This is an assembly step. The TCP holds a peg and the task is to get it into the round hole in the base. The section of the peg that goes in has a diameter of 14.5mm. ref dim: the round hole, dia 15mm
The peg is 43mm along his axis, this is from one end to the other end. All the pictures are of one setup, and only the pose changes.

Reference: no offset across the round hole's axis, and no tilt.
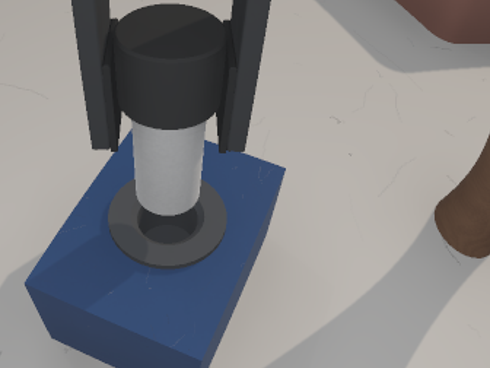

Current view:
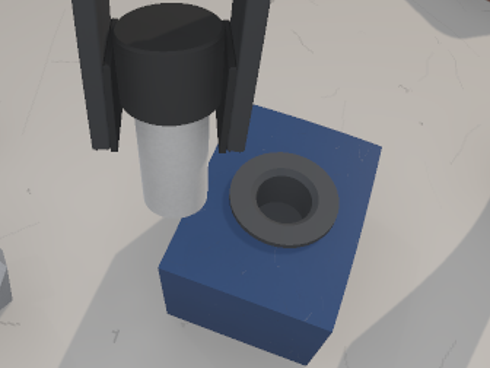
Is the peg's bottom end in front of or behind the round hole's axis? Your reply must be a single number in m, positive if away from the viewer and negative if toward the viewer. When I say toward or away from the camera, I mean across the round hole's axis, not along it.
-0.0114
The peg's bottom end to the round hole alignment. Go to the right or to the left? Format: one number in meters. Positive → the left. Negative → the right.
-0.0265
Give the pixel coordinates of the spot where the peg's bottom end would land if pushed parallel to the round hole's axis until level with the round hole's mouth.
(178, 224)

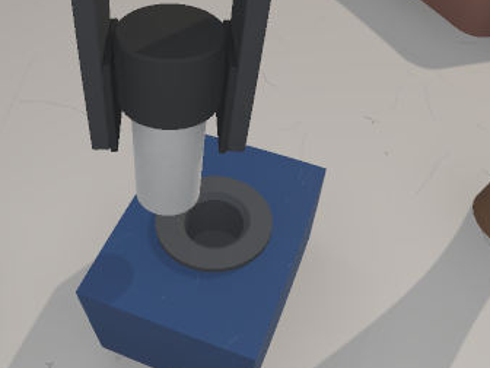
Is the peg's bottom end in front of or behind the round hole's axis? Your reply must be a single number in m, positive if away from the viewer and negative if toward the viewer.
0.0000
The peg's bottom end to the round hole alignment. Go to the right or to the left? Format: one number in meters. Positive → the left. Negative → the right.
-0.0104
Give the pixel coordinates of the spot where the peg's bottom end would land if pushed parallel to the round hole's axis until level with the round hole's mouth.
(171, 221)

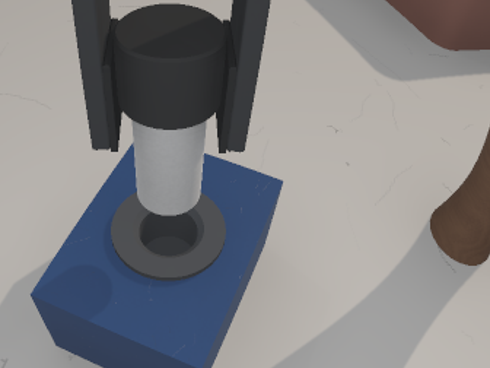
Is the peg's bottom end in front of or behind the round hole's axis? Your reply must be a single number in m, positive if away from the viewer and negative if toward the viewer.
0.0001
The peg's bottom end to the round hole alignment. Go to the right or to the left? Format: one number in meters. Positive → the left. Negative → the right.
0.0000
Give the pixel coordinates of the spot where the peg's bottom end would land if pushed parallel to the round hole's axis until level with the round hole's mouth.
(168, 227)

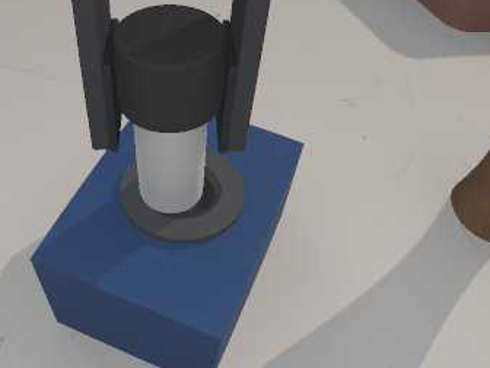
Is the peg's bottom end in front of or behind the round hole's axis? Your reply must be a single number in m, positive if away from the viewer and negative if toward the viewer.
-0.0004
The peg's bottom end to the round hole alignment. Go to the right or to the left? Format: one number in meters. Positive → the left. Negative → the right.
-0.0026
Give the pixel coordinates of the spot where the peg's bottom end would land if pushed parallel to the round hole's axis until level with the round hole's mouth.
(171, 188)

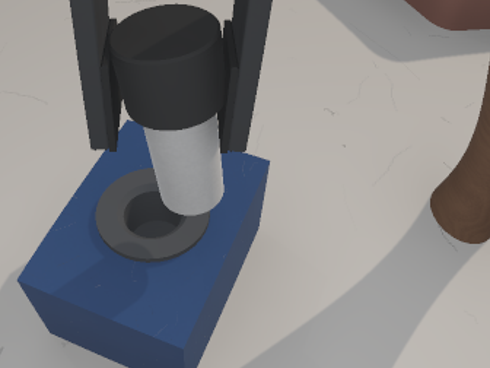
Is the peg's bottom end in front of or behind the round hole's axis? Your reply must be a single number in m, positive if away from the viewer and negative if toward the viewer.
-0.0043
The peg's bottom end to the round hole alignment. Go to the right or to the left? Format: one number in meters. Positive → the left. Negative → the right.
0.0099
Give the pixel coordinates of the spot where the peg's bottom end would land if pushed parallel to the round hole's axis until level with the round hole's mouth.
(192, 221)
